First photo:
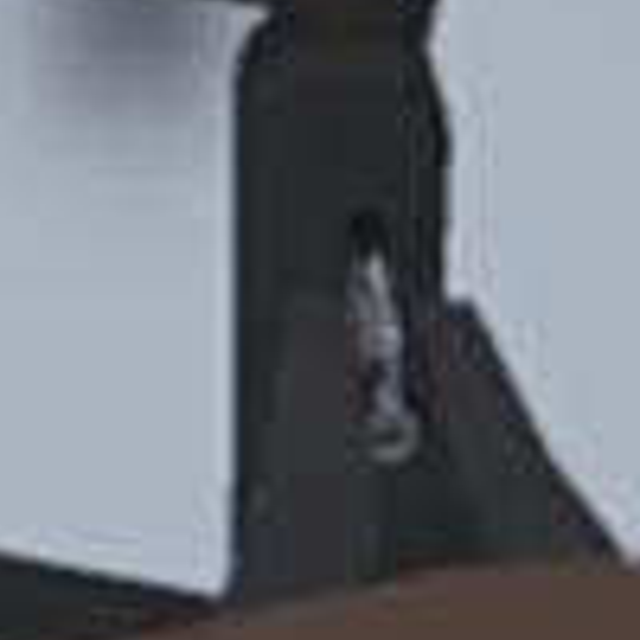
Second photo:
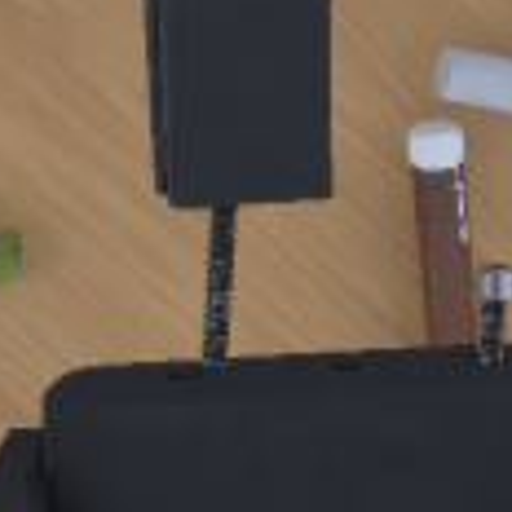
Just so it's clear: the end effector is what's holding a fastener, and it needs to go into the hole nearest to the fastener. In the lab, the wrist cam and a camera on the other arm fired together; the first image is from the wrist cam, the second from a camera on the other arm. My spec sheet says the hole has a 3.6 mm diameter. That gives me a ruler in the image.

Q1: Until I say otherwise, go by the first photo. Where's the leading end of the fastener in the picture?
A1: (369, 272)

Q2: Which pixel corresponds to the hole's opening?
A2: (369, 232)

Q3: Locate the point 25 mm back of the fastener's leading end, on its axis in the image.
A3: (388, 425)

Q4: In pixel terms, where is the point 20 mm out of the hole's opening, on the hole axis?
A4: (385, 328)

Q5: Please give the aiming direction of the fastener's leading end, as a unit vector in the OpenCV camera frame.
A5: [0.00, -0.49, 0.87]

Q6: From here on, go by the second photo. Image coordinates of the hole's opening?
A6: (183, 373)

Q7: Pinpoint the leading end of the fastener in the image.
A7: (213, 362)

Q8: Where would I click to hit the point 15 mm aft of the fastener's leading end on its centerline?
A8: (223, 220)

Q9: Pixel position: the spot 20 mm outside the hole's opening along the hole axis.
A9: (181, 181)

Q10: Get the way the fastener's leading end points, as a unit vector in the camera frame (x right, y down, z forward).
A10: [-0.07, 0.93, 0.36]

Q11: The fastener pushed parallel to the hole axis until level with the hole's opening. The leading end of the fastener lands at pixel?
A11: (213, 371)

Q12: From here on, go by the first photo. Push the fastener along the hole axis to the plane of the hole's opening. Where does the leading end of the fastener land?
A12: (368, 268)

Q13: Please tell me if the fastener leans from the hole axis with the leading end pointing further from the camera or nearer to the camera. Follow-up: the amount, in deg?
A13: Nearer, 4°

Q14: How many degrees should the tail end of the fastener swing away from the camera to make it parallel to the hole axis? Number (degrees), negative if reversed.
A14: -4

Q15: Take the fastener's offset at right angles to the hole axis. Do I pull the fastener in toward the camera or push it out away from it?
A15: Pull it in toward the camera, 3 mm.

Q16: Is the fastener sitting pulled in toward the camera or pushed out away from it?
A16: Pushed out away from the camera, 3 mm.

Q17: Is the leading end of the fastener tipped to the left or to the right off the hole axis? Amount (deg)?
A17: Right, 1°

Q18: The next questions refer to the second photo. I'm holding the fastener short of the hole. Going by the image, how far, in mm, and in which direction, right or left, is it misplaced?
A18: 3 mm, right

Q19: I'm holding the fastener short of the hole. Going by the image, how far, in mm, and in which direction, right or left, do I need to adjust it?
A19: 3 mm, left
